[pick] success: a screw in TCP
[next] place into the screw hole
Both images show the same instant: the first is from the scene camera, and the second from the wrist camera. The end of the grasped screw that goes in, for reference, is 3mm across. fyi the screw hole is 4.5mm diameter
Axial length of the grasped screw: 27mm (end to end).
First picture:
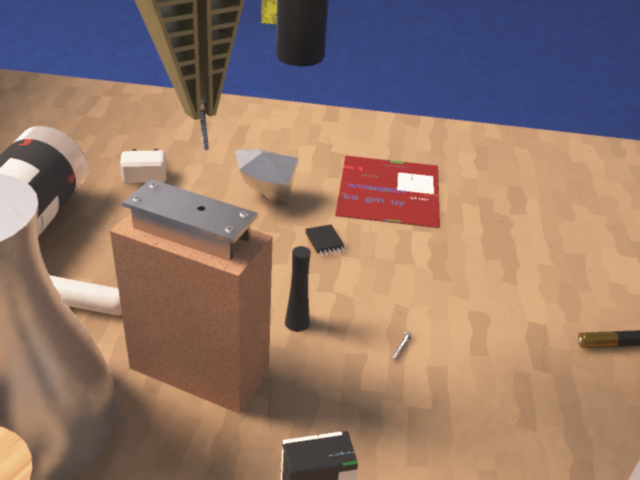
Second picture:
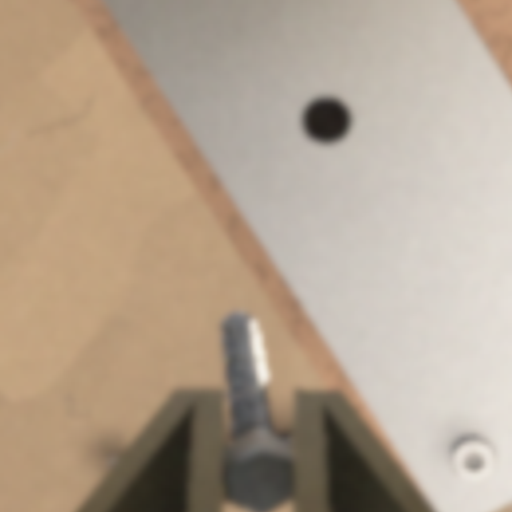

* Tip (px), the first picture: (206, 149)
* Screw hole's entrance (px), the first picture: (201, 208)
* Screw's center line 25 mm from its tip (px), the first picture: (201, 105)
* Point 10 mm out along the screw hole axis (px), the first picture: (200, 192)
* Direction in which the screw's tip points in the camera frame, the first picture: [0.00, 0.77, 0.64]
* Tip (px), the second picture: (238, 328)
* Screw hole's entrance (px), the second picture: (326, 120)
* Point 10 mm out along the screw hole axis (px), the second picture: (329, 157)
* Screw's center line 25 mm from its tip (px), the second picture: (258, 471)
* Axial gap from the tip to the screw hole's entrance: 30 mm
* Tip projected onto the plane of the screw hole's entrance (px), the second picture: (241, 194)
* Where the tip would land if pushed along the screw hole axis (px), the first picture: (208, 198)
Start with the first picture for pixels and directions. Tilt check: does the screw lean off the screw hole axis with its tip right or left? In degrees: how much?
Right, 3.2 deg
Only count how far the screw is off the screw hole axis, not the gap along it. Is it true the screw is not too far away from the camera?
No
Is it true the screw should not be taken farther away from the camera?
Yes
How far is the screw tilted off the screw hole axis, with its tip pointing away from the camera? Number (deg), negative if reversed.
1.7
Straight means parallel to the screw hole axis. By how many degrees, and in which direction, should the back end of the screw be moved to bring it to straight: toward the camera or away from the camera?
1.7°, away from the camera
